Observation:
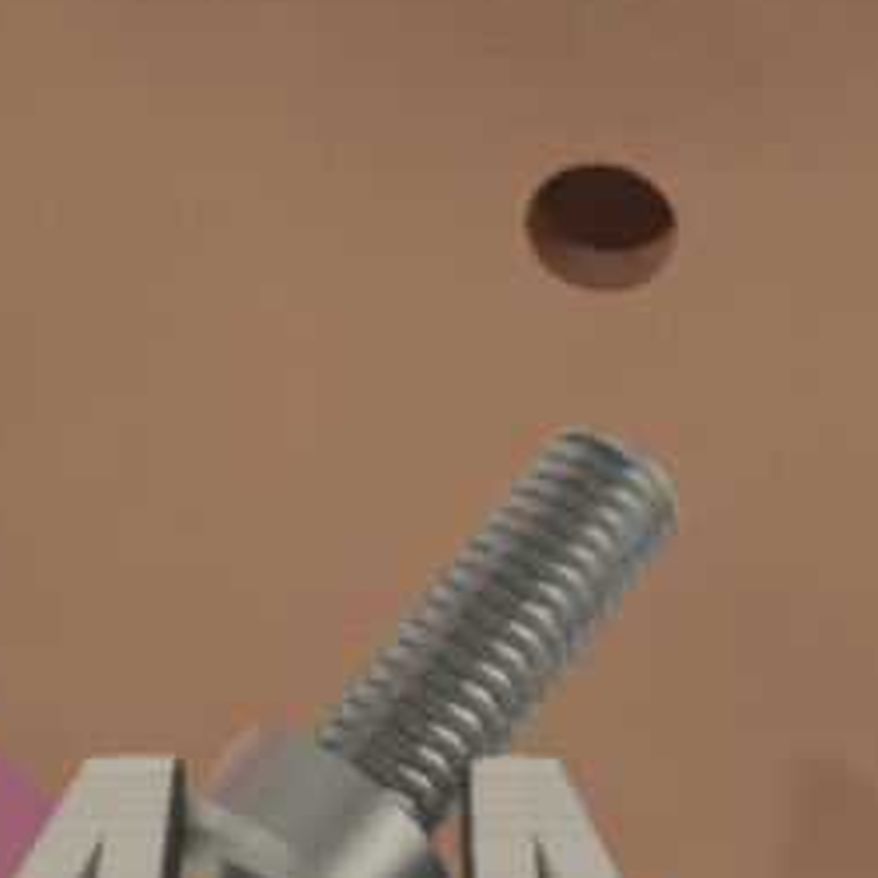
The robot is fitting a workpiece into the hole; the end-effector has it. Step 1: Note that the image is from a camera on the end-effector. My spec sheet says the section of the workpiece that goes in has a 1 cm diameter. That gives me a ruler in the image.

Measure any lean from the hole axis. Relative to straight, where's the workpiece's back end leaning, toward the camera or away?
It's leaning away from the camera.
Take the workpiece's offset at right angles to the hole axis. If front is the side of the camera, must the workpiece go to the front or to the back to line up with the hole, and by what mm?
To the back, 5 mm.
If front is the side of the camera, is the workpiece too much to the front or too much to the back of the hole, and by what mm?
Too much to the front, 5 mm.
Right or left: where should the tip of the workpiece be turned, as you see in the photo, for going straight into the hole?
left
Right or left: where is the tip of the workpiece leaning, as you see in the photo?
right
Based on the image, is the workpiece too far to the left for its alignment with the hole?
No
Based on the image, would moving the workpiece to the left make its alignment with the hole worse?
No
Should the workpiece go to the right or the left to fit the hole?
It should go to the left.
